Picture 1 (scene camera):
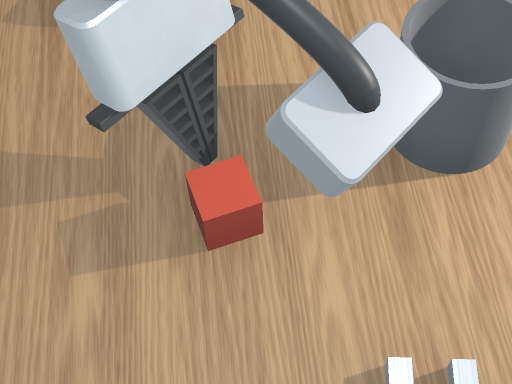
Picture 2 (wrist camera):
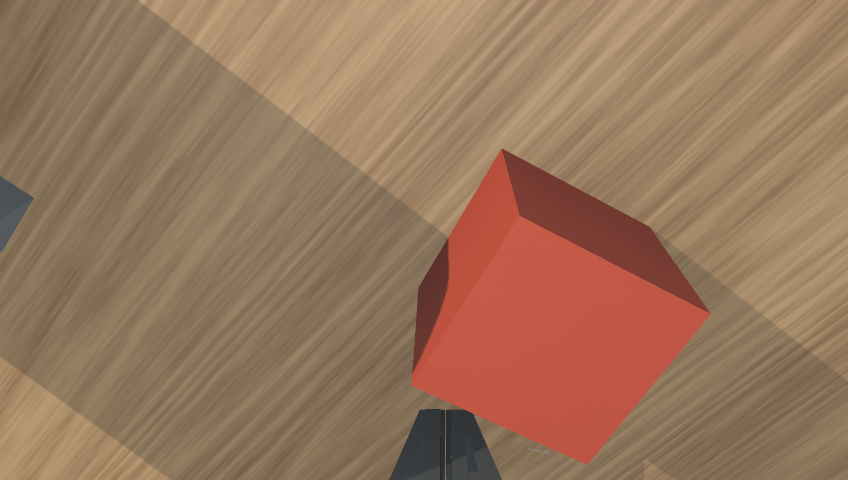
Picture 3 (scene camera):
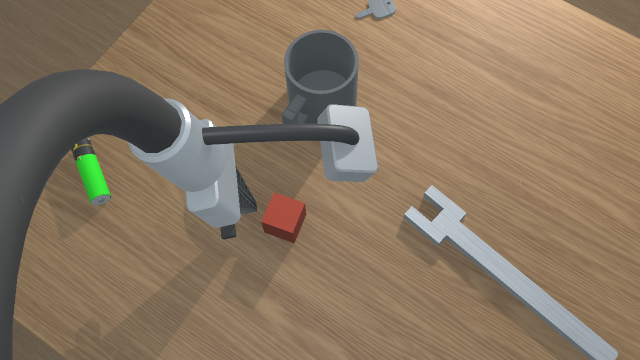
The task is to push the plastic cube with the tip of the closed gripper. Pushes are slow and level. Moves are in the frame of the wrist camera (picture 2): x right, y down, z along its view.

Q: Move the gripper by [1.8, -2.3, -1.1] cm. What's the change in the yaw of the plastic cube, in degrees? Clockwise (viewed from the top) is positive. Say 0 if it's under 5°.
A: -25

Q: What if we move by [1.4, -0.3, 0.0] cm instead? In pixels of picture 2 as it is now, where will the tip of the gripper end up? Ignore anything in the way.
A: [514, 414]

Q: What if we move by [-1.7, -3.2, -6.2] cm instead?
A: [307, 292]
